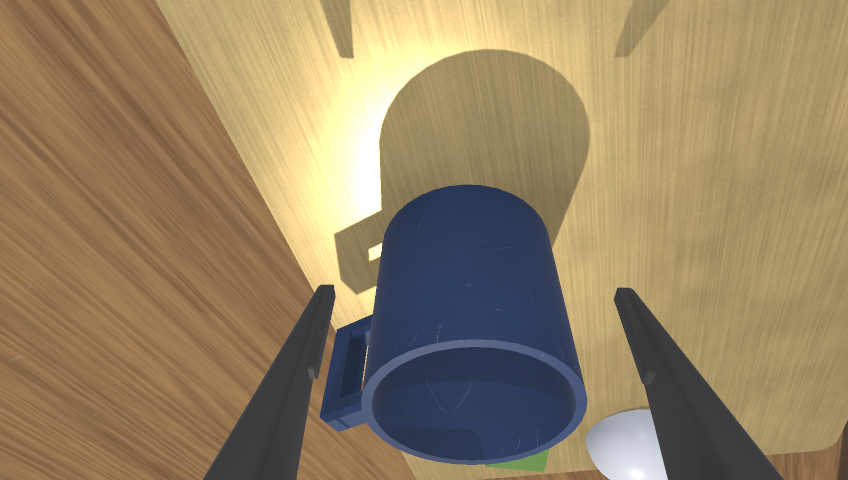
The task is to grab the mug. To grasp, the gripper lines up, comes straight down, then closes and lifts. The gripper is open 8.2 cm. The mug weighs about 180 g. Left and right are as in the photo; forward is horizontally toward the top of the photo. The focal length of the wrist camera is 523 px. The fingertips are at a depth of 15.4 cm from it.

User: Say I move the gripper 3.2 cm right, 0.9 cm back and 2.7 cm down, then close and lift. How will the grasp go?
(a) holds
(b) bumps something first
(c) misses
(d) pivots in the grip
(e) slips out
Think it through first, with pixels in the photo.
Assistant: Open fingertips: [441, 254] and [682, 256]
Their height above the table: 3.9 cm
Way in: a finger hits the mug at [434, 348].
Answer: b
